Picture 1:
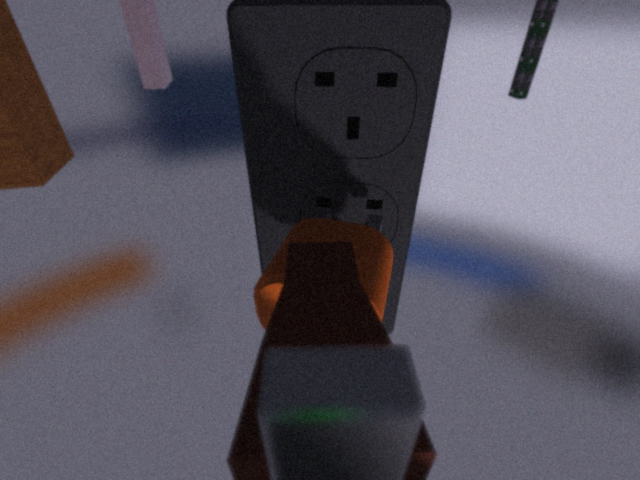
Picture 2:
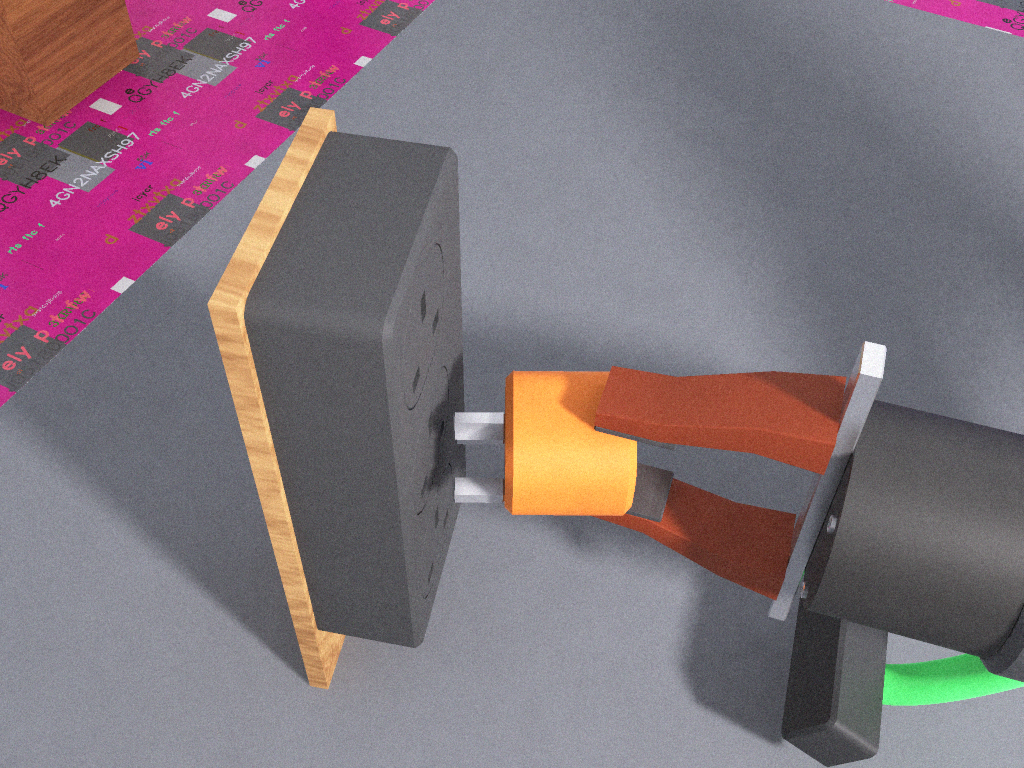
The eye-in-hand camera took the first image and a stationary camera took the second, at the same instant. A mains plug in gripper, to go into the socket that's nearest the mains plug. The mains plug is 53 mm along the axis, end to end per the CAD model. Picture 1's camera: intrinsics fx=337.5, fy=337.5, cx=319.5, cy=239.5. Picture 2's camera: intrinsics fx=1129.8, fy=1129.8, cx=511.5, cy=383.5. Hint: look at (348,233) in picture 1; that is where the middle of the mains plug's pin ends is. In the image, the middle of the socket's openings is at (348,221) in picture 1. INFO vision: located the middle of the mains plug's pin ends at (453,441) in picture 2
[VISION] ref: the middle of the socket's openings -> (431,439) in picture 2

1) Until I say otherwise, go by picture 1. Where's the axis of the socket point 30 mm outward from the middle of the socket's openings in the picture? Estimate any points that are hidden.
(346,263)
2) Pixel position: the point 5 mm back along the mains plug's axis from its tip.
(345,239)
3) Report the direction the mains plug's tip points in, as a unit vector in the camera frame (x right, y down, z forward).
[0.28, -0.55, 0.78]
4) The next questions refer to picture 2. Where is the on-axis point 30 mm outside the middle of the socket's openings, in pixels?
(529,456)
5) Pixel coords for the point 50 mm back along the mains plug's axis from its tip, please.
(620,443)
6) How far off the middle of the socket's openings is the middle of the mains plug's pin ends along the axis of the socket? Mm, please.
7.0 mm
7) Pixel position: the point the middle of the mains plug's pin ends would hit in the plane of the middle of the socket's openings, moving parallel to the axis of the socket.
(431,437)
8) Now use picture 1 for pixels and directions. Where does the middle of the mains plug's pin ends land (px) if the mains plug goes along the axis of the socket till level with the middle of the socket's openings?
(348,224)
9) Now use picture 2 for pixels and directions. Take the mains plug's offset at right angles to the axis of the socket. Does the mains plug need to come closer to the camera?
No.
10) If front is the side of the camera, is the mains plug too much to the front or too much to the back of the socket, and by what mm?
Too much to the front, 1.3 mm.
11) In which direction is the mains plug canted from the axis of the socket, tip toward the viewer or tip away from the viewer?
Toward
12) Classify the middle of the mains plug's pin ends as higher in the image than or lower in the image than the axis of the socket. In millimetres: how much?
Higher, 0.6 mm
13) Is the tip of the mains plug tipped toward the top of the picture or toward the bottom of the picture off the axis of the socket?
Down
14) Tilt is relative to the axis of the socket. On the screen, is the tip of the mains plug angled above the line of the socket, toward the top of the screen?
No
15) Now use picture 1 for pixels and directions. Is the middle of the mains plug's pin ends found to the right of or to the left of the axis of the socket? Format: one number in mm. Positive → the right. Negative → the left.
+0.3
